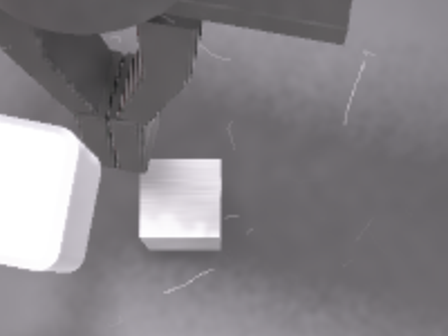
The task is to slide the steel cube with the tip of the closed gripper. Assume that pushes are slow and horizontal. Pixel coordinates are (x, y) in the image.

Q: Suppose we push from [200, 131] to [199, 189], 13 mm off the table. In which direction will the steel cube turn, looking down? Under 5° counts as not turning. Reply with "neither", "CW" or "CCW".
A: CW
